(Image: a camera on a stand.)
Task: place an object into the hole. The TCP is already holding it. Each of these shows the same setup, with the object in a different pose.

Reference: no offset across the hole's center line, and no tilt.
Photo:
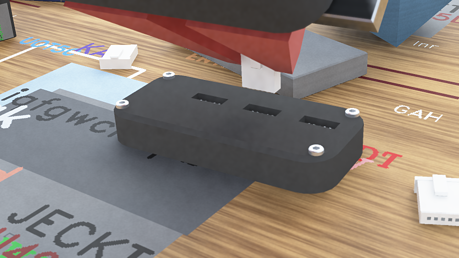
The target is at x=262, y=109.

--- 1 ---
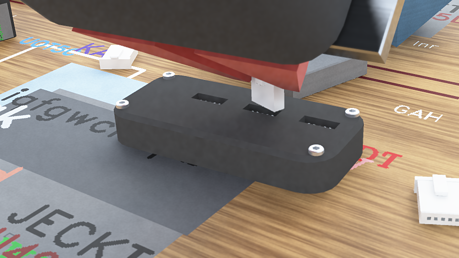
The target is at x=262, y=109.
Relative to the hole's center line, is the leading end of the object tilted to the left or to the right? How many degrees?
0°
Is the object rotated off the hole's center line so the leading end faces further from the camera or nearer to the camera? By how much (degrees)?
nearer, 2°
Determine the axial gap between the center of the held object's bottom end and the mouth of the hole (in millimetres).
2.4 mm

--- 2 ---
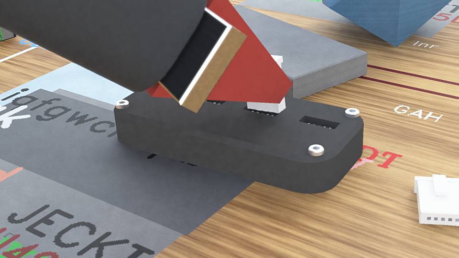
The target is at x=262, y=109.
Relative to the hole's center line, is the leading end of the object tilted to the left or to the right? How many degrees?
right, 5°
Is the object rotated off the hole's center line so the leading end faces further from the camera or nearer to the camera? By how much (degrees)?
nearer, 2°
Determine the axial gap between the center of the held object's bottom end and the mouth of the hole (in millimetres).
2.5 mm

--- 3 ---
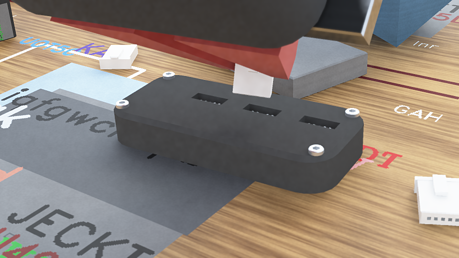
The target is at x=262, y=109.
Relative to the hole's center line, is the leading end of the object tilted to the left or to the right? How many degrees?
left, 8°
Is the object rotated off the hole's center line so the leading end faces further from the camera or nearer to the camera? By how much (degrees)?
nearer, 6°
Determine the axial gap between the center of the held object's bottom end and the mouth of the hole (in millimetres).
9.3 mm

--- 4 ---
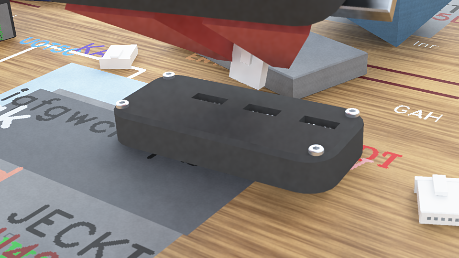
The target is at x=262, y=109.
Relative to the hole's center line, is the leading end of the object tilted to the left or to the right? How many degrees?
left, 10°
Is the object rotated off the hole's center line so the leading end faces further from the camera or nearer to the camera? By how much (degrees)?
further, 6°
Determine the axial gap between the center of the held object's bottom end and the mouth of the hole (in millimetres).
7.1 mm

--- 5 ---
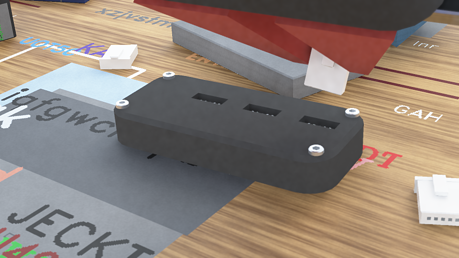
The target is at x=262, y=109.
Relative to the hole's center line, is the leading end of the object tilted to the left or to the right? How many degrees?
left, 12°
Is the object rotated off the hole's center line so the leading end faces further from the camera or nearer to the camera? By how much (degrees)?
nearer, 6°
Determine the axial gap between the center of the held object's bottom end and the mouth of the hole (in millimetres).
12.7 mm

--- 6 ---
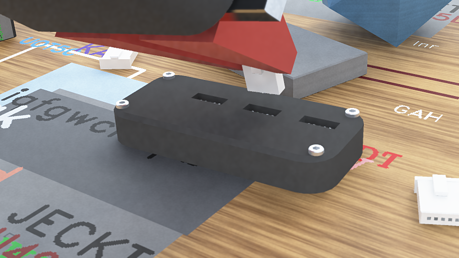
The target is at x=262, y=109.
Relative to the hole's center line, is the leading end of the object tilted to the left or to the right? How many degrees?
right, 9°
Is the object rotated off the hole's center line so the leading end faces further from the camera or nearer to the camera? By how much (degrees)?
further, 6°
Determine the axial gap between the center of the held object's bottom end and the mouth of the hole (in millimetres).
6.2 mm

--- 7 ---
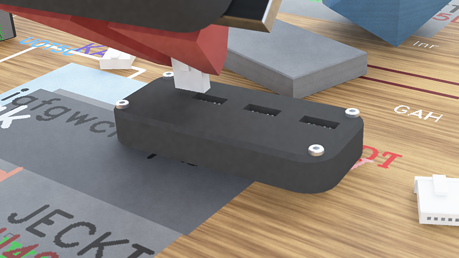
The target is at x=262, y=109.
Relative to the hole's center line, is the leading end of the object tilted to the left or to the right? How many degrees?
right, 3°
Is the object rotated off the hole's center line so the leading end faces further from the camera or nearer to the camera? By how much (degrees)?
further, 3°
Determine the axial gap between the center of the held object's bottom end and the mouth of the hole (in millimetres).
2.0 mm
